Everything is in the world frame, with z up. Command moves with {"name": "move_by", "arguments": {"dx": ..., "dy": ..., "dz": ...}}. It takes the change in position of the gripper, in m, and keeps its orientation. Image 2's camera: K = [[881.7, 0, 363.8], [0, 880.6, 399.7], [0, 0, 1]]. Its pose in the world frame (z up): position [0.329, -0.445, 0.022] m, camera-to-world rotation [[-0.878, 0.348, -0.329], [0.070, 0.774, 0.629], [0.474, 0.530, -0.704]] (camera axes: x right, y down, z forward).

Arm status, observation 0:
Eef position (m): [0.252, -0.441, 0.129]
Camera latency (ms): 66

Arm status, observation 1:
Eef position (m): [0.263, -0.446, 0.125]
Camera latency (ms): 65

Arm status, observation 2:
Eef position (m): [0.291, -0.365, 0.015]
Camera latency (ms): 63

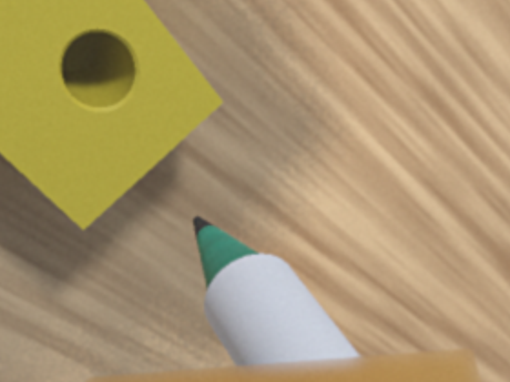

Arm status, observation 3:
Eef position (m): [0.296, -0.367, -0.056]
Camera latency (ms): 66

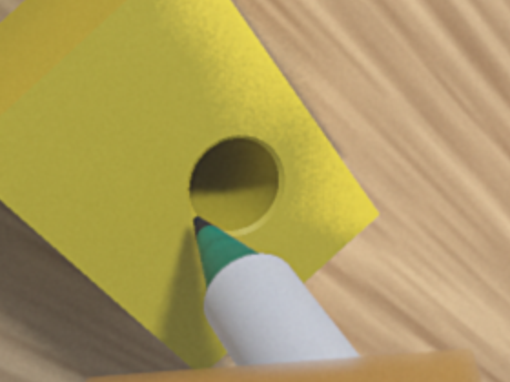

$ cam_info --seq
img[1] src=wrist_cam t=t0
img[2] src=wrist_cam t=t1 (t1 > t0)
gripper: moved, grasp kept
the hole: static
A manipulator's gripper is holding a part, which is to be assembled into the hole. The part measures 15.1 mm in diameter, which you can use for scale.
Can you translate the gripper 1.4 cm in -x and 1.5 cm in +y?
{"name": "move_by", "arguments": {"dx": -0.014, "dy": 0.015, "dz": 0.000}}
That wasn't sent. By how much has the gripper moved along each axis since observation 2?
[0.005, -0.002, -0.071]
